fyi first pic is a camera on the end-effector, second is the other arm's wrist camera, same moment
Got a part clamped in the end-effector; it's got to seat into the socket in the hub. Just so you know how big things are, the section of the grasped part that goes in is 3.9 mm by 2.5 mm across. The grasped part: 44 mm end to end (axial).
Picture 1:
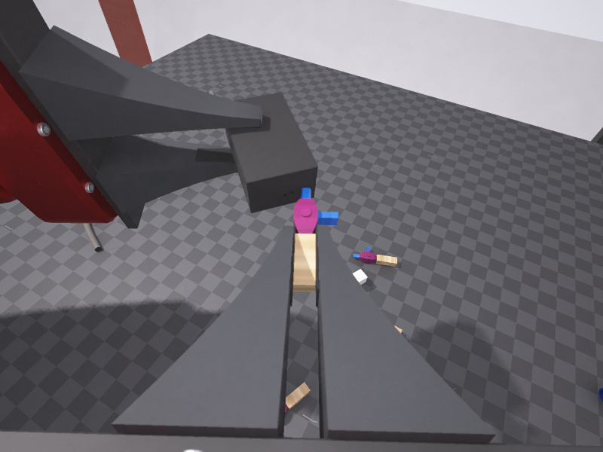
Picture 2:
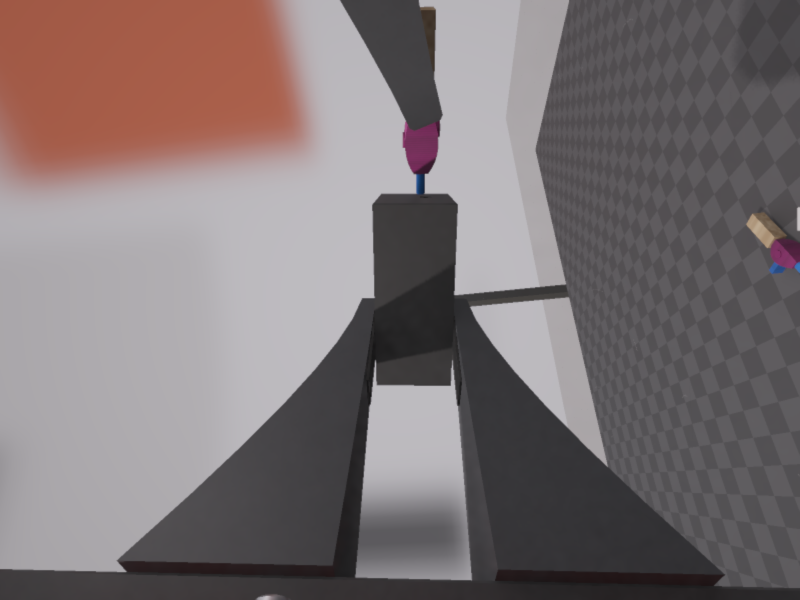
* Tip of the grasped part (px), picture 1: x=306, y=189
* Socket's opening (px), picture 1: x=288, y=194
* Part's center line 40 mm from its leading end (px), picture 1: x=304, y=278
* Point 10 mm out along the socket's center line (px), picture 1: x=296, y=212
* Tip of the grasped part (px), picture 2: x=420, y=191
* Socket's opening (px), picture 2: x=425, y=197
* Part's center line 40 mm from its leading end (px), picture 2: x=421, y=28
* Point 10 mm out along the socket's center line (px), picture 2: x=426, y=158
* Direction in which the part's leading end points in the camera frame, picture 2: [0.02, 0.78, 0.63]
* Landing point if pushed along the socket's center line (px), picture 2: x=420, y=194
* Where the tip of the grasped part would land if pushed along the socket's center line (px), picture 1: x=305, y=188
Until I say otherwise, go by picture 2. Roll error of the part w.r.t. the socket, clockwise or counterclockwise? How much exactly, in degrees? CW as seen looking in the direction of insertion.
Counterclockwise, 2°
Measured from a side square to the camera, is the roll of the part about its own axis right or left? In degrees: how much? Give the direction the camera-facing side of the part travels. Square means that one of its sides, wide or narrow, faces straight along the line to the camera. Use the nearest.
Unclear from this view: probably between 4° left and 31° right. I'd look again from closer, or from another side.
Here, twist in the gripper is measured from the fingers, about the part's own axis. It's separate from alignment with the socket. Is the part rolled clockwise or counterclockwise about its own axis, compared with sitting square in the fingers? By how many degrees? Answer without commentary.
0°
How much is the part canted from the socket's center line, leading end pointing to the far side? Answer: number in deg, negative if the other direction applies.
20
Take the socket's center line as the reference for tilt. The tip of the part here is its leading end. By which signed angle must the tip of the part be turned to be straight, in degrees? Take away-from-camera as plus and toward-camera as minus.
-20°
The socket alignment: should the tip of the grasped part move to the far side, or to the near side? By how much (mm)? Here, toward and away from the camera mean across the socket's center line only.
Near side, 7 mm
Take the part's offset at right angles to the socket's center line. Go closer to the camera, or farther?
Closer.
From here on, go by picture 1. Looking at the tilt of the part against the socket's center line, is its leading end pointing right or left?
Right
